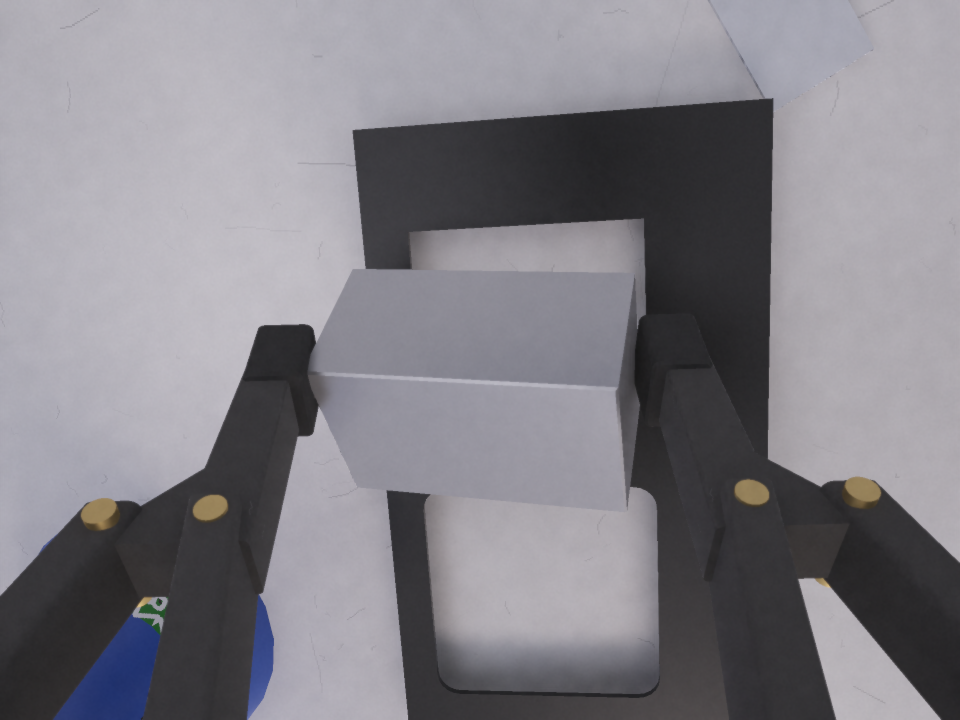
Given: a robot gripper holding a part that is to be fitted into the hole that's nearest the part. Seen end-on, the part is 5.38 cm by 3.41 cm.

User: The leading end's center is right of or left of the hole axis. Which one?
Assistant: left
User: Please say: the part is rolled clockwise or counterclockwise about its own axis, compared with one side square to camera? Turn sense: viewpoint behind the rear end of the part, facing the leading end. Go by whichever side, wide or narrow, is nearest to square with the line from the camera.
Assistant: counterclockwise
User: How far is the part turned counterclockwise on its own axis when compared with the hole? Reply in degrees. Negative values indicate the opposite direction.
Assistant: 0
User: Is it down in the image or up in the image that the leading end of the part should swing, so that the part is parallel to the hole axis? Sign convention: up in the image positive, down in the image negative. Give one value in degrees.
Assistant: -34
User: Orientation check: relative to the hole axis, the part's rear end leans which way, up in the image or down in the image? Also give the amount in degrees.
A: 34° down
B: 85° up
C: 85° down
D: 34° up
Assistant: A
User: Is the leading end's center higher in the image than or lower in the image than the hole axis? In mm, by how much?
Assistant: lower, 2.3 mm
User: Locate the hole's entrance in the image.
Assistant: (527, 300)
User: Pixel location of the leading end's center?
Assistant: (501, 335)
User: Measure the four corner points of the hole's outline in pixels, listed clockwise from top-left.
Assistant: (407, 232), (644, 218), (647, 368), (419, 376)
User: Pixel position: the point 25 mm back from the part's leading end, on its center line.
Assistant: (473, 432)
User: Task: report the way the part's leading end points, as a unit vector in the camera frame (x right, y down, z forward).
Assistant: [0.22, -0.73, 0.65]
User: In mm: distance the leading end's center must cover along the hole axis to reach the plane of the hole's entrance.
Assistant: Unclear when looking along the axis: roughly 22 to 43 mm. A look from the side would help.
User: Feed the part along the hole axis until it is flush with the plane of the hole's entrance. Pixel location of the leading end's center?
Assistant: (514, 309)
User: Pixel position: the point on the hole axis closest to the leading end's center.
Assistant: (516, 324)
